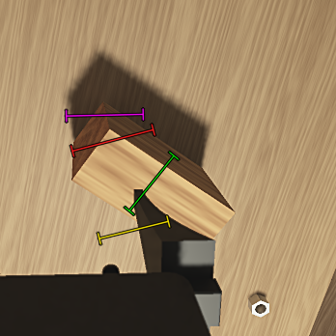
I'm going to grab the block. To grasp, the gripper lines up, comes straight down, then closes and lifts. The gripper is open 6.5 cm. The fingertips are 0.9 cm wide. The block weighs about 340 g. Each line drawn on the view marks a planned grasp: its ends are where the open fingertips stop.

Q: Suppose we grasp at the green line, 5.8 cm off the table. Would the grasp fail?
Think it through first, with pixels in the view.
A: Open fingertips: (129, 210) and (173, 155)
Way in: clear.
The fingers overlap it by 2.5 cm from their tips.
Width at the pads: 5.2 cm
Once gripped, the pads press on it head-on.
Weight: about 340 g
Center of mass: (145, 173), 0.3 cm horizontally from the middle of where it's gripped
The pads can hold that.
Answer: No
